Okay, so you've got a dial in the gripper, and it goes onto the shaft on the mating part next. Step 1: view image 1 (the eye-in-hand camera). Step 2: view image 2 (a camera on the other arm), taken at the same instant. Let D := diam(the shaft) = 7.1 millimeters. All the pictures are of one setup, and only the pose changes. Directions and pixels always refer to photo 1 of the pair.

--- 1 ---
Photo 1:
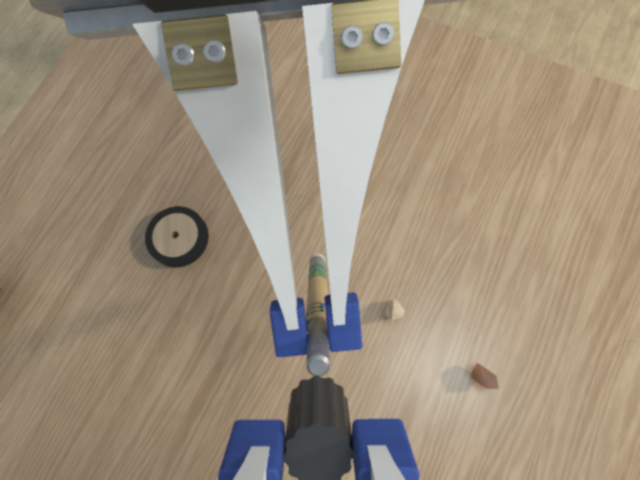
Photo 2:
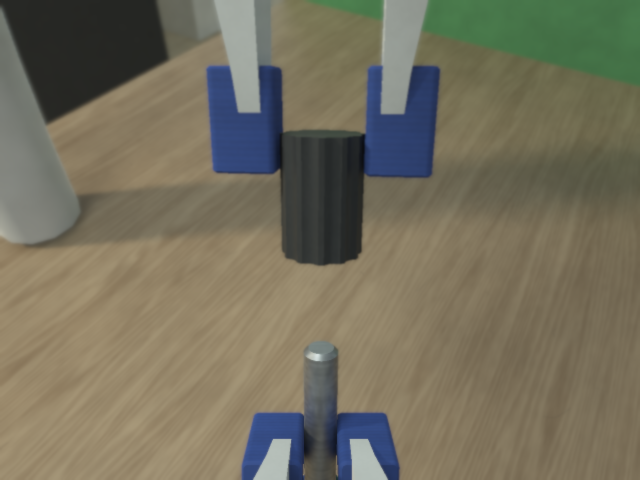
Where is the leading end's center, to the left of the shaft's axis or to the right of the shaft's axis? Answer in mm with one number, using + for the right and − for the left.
0.0
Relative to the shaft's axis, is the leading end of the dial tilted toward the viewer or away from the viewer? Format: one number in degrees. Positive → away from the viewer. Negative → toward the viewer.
0
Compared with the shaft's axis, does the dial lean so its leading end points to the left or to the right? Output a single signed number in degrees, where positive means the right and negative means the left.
0
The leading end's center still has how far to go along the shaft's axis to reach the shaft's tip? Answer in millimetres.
20.4 mm

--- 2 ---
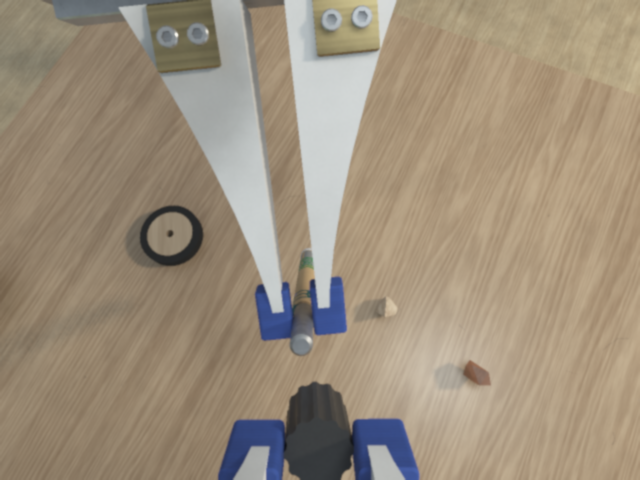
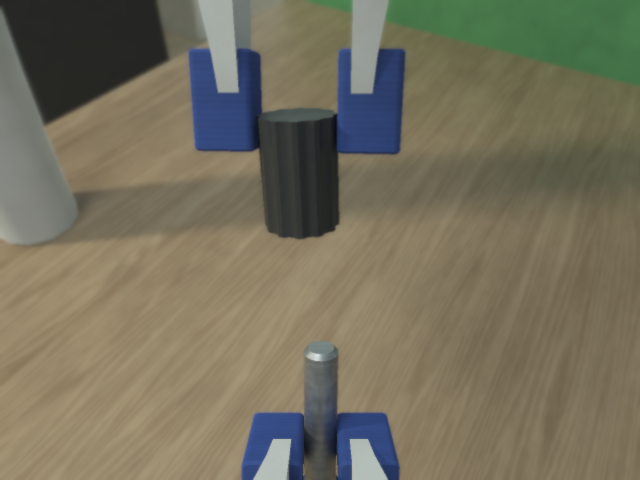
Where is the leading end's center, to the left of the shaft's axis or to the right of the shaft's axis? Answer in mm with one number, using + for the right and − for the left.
5.0
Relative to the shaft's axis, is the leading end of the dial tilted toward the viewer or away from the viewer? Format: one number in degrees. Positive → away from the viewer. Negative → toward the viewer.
7
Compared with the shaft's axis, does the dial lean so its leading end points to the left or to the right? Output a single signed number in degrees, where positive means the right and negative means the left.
-1
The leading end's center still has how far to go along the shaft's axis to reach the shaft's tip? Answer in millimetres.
23.3 mm

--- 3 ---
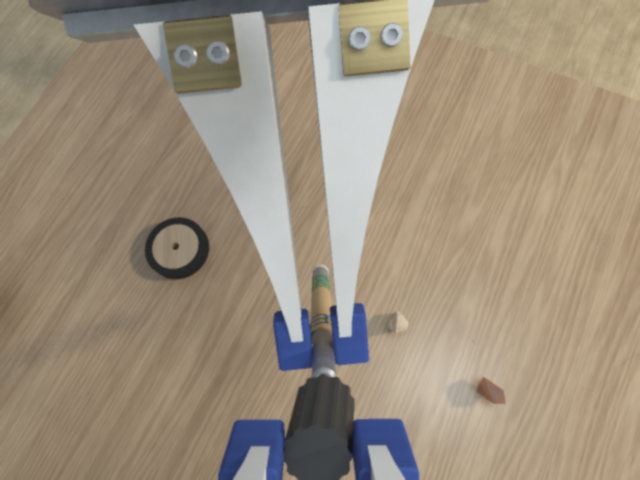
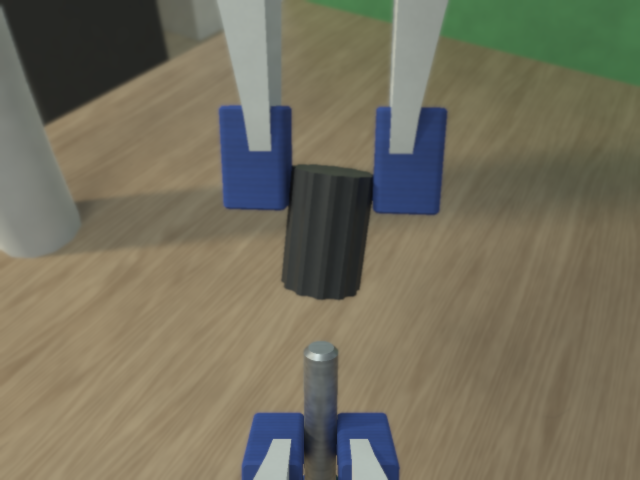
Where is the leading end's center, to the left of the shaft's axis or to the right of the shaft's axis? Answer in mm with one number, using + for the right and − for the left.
0.1
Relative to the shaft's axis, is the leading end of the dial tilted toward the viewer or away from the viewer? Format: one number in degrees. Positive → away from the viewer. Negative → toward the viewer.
-3
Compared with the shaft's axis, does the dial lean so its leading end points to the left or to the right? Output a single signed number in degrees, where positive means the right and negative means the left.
6
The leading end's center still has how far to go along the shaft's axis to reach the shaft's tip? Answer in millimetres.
14.1 mm

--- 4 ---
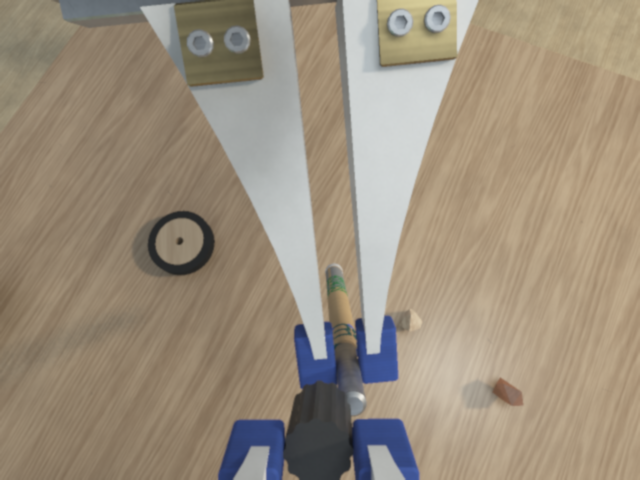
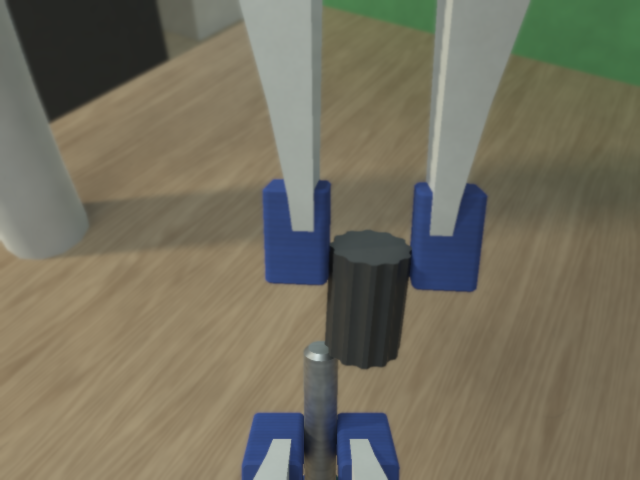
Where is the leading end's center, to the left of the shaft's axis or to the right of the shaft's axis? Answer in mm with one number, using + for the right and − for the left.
-8.1
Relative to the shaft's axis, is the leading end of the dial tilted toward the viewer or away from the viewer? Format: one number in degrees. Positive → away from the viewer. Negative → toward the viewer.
7
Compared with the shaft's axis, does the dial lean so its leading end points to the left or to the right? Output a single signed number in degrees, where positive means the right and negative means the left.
2
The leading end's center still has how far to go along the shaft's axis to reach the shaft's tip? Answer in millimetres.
1.0 mm

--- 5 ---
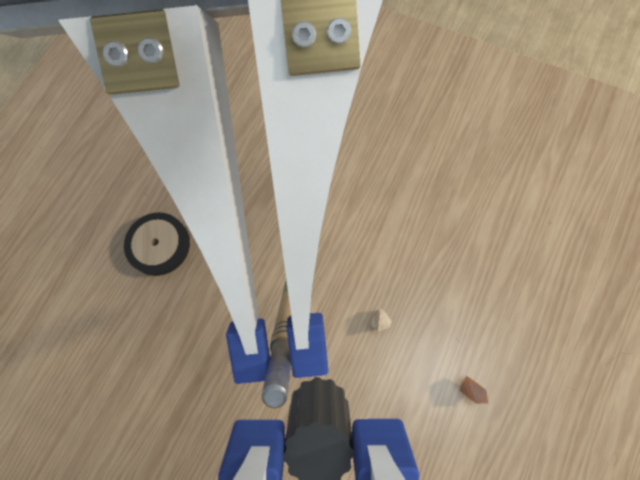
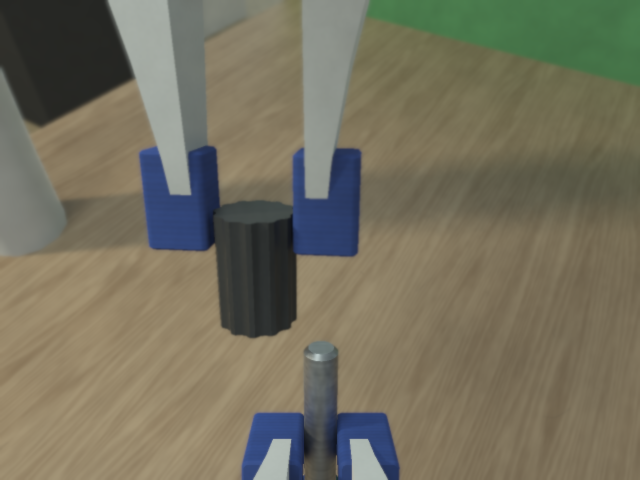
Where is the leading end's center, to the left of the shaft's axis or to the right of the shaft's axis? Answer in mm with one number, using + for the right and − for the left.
11.8
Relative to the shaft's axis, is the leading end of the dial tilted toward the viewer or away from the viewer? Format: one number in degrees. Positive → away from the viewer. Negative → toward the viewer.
2
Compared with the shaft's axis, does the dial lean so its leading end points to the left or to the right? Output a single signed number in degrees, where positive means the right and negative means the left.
1
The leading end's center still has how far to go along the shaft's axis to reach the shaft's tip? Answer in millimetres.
6.9 mm

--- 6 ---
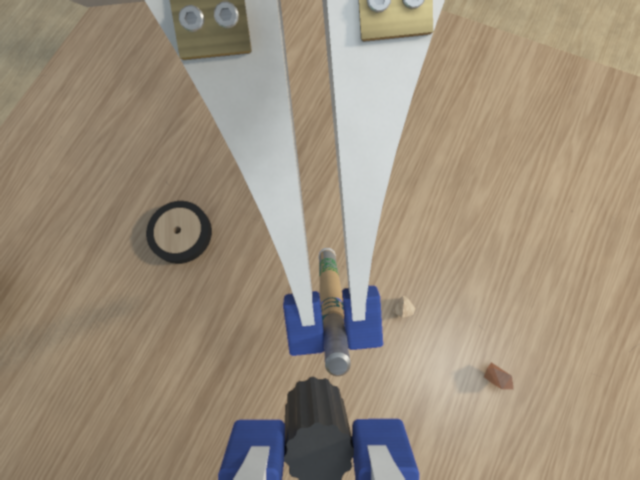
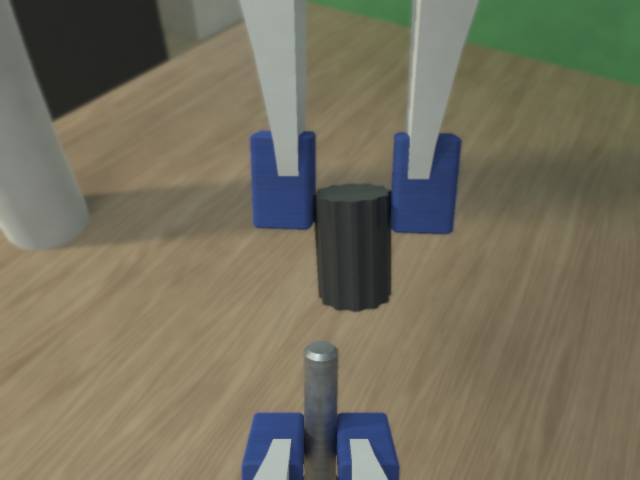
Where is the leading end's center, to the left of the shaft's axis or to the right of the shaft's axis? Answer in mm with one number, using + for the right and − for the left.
-6.6
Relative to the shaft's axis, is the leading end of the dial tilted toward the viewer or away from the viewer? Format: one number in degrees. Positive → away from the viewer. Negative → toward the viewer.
1
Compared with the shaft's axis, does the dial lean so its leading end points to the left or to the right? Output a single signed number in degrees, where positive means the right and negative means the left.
-3
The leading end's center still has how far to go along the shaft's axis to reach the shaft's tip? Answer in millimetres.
9.0 mm
